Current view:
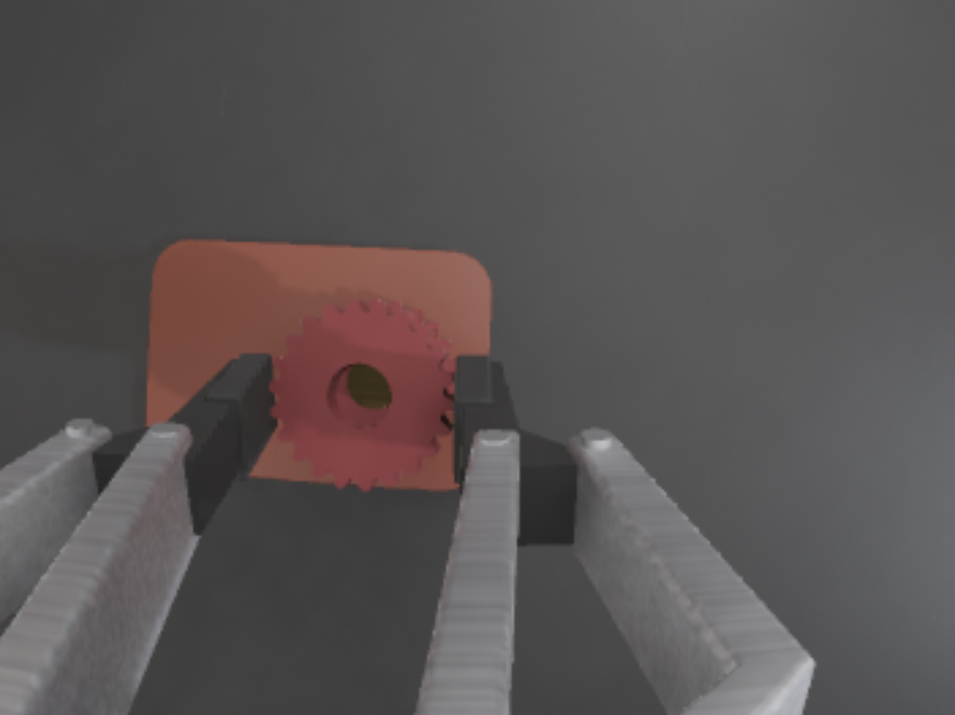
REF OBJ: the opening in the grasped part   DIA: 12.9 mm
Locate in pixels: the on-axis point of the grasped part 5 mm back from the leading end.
(361, 395)
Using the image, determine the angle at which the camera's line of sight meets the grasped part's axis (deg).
12.7
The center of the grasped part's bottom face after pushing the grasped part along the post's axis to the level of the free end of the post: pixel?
(374, 389)
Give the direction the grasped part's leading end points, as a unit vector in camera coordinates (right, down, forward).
[0.08, 0.07, 0.99]
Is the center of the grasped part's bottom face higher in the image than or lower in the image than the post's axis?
lower
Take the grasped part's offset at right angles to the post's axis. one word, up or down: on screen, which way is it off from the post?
down
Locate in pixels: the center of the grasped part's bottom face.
(366, 393)
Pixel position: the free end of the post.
(373, 382)
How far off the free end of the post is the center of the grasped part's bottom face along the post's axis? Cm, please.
Hard to tell when looking along the axis: roughly 0.00 to 1.60 cm. A look from the side would settle it.
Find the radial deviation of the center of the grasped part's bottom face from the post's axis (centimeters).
0.16
